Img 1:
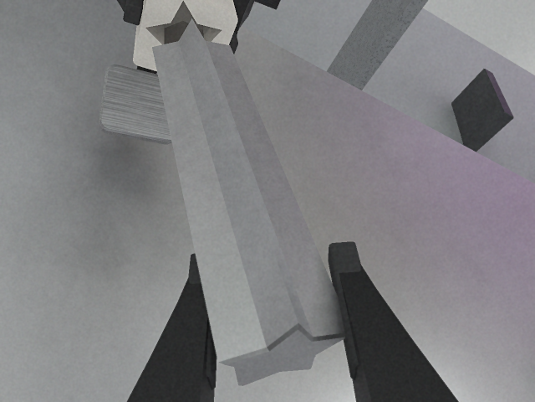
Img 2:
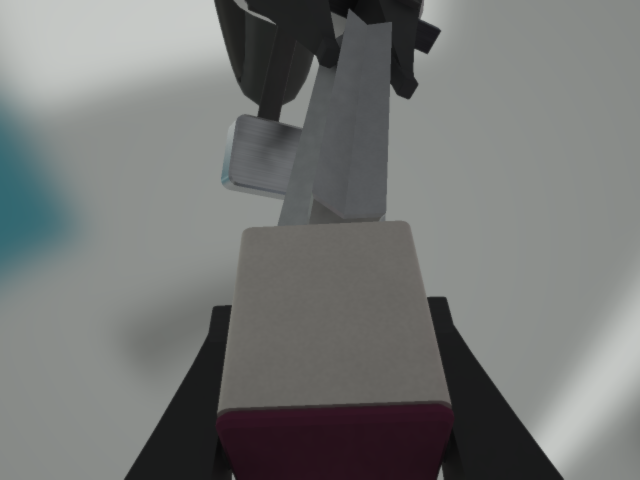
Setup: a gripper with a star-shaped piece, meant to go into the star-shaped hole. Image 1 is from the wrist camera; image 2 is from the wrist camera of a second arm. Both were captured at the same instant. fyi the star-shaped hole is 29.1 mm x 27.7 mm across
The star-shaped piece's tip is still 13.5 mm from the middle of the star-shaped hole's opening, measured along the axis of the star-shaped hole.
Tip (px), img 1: (191,56)
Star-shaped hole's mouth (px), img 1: (184,40)
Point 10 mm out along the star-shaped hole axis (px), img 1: (185,53)
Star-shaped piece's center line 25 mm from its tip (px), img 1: (203,96)
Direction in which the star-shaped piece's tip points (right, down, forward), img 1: [-0.27, -0.74, 0.61]
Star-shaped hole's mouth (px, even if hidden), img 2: (327,279)
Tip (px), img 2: (334,240)
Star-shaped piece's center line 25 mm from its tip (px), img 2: (342,178)
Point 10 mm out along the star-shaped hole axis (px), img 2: (326,248)
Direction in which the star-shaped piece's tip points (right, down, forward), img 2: [-0.12, 0.69, -0.71]
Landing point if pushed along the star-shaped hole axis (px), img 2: (337,282)
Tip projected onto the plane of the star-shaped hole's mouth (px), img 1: (190,40)

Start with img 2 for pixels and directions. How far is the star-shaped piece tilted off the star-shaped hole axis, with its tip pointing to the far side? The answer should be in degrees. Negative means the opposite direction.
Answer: 0.3

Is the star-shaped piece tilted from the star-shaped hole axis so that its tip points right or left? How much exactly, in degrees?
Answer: 7.7° left

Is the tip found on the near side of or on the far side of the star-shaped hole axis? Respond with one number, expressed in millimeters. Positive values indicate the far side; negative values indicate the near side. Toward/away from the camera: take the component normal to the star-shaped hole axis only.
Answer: 1

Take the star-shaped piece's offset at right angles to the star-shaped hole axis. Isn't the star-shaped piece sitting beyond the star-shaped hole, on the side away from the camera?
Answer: Yes

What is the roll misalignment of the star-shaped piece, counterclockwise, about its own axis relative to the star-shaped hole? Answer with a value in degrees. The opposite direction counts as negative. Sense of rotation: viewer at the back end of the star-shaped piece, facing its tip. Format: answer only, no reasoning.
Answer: -1.0

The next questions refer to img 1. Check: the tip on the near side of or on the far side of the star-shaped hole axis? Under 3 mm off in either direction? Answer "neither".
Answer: neither

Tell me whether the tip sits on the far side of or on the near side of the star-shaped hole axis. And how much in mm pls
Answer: 0 mm
